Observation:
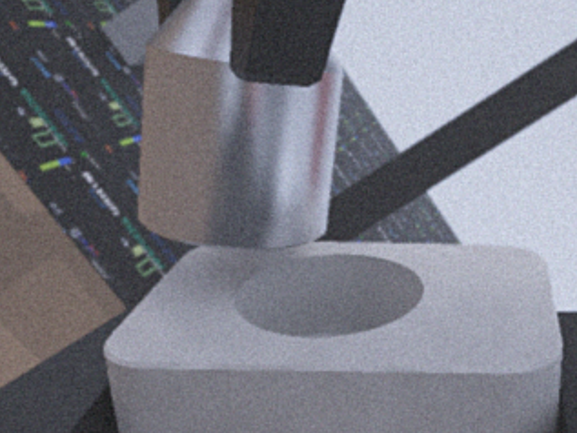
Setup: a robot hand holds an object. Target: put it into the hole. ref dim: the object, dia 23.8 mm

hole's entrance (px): [331, 291]
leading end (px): [235, 223]
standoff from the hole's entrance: 7 mm
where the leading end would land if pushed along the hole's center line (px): [240, 271]

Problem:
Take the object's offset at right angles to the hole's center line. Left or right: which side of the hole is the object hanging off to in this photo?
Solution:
left

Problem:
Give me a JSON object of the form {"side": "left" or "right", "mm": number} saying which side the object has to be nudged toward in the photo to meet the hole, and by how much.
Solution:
{"side": "right", "mm": 12}

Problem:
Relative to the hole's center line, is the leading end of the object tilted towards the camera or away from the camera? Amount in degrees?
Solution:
4° towards

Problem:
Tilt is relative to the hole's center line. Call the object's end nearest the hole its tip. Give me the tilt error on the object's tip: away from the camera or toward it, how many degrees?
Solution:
Toward the camera, 4°

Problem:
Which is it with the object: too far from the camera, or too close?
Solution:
Too far from the camera, 9 mm.

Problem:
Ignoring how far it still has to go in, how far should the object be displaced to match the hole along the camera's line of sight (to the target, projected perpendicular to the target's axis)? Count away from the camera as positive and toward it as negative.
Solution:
-9 mm

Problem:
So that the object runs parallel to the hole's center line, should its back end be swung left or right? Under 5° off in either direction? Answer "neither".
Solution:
left

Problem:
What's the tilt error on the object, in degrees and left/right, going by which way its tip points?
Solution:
10° left
